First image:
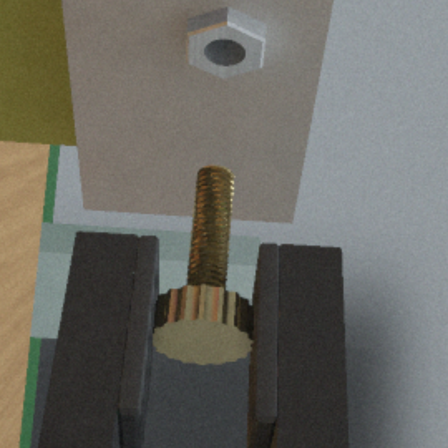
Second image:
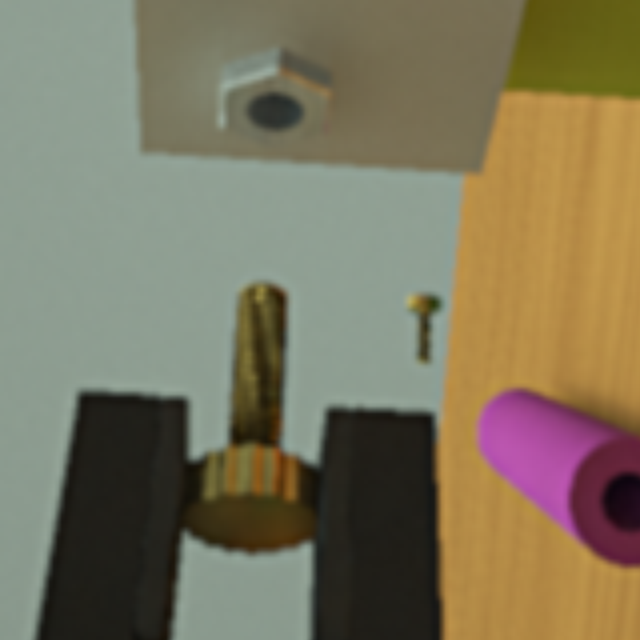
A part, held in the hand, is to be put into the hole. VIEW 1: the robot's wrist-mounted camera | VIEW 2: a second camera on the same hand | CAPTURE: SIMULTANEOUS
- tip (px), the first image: [215, 174]
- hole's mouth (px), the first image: [224, 52]
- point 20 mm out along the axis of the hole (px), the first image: [216, 169]
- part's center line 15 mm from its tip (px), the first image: [206, 282]
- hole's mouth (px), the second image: [275, 112]
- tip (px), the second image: [263, 295]
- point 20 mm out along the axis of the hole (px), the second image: [264, 270]
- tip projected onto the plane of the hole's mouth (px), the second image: [274, 121]
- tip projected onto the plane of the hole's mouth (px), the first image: [225, 46]

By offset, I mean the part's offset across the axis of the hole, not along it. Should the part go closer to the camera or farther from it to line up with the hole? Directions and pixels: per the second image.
Closer

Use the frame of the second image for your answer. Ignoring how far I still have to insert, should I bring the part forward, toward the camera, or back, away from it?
I should bring it forward.

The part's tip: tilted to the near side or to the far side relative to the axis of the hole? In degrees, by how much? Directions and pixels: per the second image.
0 degrees

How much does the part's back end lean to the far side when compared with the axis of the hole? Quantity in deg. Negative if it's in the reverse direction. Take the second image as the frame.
0
